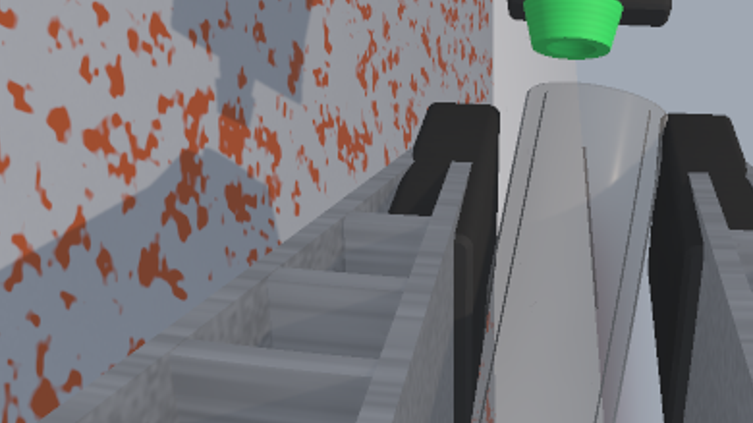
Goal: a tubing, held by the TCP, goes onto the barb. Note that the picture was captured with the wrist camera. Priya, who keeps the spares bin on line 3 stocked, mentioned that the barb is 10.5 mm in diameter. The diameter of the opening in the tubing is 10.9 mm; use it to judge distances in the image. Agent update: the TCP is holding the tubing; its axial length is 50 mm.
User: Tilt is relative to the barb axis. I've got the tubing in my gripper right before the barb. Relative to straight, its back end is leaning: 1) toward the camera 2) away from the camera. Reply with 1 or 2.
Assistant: 1
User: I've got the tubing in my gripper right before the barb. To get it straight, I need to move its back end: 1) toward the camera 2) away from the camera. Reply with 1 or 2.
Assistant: 2
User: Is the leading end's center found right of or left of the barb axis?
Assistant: right
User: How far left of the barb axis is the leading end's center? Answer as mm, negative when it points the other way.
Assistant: -3
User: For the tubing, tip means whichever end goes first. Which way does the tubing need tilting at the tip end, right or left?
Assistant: Left
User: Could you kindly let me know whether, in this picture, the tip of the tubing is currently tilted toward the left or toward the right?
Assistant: The tip is tilted toward the right.
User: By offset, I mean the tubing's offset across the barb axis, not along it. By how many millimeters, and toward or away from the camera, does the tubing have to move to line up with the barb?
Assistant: 2 mm away from the camera.
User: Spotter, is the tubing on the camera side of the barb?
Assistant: Yes
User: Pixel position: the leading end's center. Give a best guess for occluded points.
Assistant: (597, 104)
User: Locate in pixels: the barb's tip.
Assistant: (571, 48)
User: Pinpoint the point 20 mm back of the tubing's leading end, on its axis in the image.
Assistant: (561, 301)
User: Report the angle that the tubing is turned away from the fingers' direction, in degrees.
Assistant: 54
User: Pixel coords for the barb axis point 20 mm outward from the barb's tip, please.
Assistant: (562, 241)
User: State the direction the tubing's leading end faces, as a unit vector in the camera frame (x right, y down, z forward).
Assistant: [0.19, -0.92, 0.36]
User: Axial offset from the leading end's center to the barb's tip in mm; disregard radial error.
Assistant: 6 mm
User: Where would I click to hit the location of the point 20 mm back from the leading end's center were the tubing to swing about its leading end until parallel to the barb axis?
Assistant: (589, 304)
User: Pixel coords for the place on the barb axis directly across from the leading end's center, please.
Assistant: (568, 108)
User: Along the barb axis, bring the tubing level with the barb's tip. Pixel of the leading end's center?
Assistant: (599, 44)
